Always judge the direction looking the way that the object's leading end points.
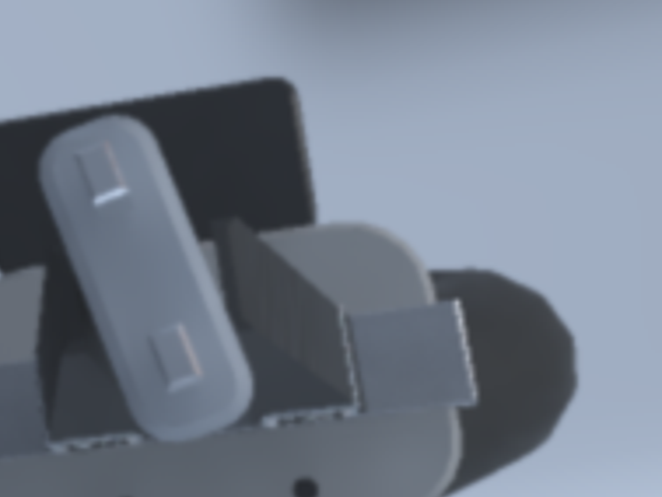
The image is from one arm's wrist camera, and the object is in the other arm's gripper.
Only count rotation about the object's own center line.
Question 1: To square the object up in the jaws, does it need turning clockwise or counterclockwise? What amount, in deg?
counterclockwise, 13 degrees

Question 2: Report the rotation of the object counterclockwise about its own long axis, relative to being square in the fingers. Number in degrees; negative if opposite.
-13
